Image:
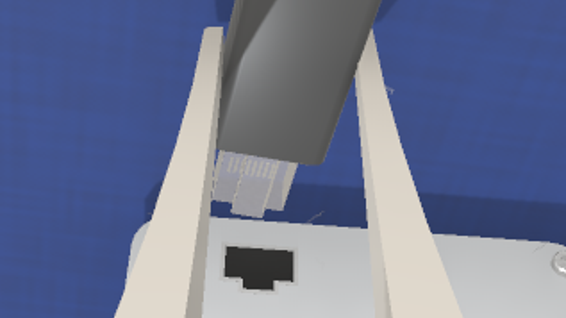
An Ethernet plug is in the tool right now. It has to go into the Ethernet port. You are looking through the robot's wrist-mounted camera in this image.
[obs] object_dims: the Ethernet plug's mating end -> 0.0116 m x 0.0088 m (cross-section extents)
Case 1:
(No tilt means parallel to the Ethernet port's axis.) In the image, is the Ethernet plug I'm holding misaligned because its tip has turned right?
No

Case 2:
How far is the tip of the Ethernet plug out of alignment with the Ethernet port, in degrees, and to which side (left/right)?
7 degrees, left

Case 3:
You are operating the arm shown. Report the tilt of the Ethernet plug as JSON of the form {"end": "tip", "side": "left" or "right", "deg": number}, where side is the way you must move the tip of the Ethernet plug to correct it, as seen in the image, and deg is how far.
{"end": "tip", "side": "right", "deg": 7}

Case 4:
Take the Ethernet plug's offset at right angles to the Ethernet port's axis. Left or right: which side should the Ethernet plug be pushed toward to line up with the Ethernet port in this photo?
right

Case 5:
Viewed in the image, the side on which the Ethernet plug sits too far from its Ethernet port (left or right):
Left

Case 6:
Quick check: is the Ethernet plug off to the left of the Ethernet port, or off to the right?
It's off to the left.

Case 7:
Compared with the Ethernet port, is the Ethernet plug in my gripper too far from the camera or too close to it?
It's too far from the camera.

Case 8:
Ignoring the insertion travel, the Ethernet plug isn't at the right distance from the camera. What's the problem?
It's too far from the camera.
